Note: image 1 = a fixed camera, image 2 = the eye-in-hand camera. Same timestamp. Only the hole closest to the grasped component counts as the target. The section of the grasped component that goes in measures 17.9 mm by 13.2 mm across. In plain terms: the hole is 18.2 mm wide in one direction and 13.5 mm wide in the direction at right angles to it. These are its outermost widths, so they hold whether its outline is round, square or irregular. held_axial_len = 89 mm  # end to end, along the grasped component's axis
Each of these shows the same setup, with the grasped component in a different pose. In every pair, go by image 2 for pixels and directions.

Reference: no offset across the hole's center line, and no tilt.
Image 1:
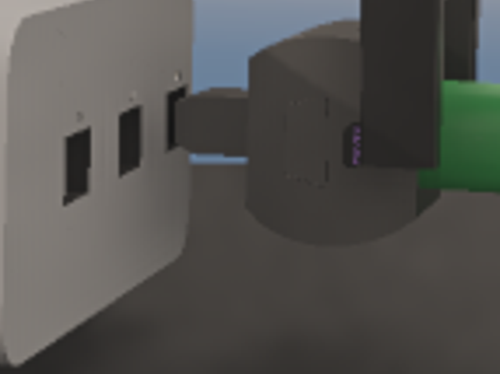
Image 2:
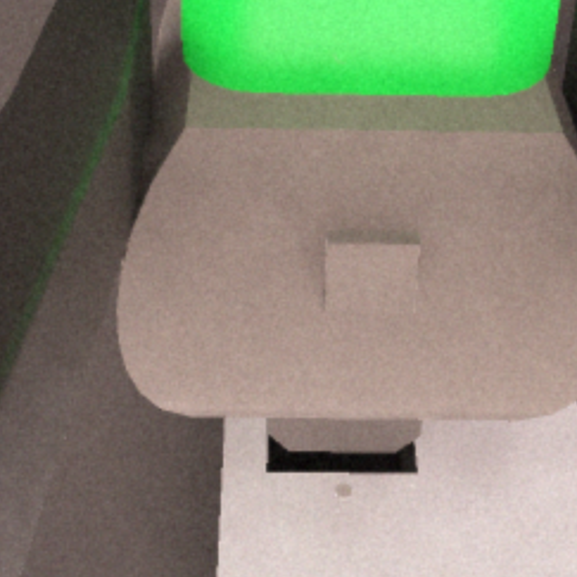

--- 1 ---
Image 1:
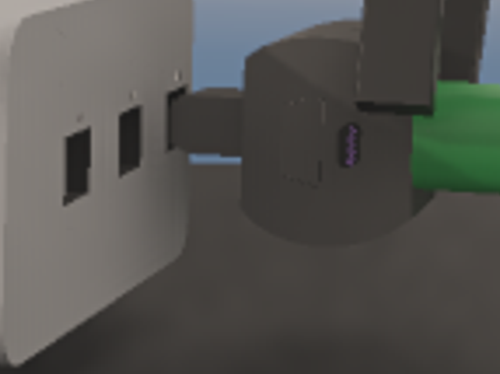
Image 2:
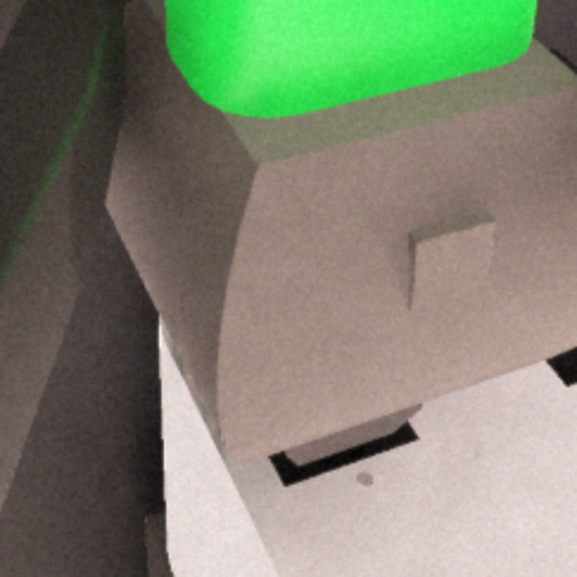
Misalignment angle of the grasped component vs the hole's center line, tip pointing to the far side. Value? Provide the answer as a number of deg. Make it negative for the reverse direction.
0
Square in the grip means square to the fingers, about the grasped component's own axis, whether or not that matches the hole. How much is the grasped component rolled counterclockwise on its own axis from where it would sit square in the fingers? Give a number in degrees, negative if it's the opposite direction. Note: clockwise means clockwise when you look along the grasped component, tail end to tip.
24
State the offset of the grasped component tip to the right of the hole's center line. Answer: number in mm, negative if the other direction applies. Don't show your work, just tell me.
0.0
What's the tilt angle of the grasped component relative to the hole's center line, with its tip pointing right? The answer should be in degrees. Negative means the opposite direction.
0
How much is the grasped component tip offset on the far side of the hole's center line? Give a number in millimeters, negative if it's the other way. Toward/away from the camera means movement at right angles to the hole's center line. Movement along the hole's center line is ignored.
0.0
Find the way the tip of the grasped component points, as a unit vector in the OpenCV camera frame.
[-0.02, 0.86, 0.51]

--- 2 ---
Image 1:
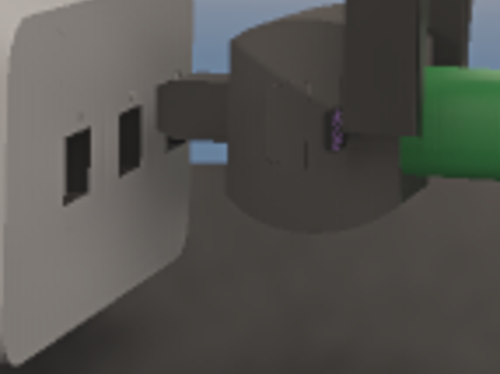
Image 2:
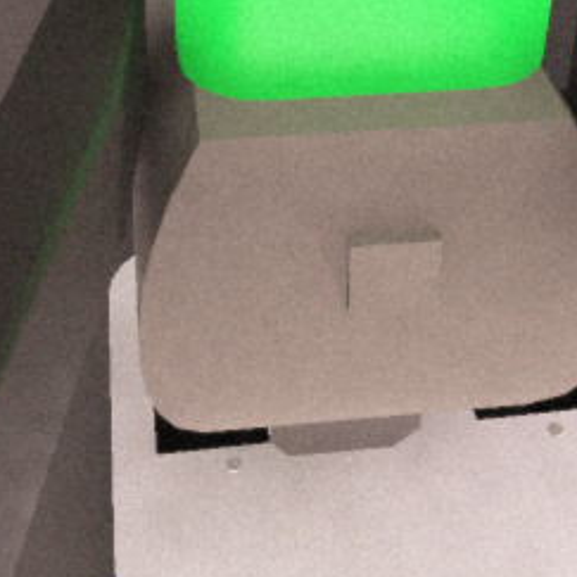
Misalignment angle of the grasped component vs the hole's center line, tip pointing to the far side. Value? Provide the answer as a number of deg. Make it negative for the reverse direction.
0
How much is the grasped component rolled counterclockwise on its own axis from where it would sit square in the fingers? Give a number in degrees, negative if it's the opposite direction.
7
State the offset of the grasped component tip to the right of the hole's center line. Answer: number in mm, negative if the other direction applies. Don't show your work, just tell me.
13.6
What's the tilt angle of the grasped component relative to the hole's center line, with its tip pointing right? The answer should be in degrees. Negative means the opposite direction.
-1
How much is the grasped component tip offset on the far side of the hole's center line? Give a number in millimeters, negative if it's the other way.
-3.0
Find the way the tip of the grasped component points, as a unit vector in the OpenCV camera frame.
[-0.02, 0.86, 0.51]

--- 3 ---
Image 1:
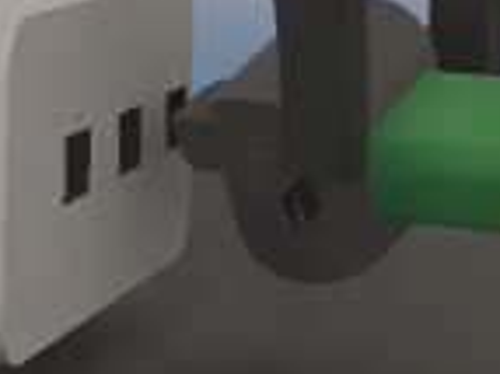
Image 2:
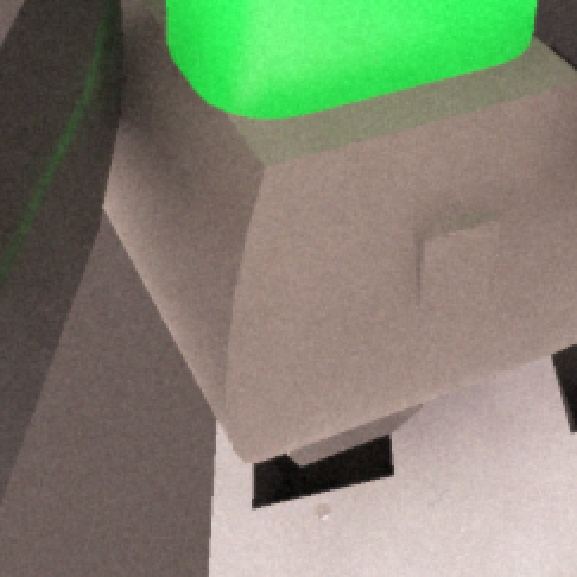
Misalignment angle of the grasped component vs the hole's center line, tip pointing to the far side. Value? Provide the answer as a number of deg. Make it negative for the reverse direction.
7
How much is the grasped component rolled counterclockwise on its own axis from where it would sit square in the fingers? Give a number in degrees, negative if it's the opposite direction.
25
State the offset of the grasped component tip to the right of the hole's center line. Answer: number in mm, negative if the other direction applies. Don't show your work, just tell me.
2.5
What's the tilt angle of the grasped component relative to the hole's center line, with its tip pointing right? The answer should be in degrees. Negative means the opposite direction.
-19
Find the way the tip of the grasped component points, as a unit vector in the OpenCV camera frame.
[-0.02, 0.86, 0.51]
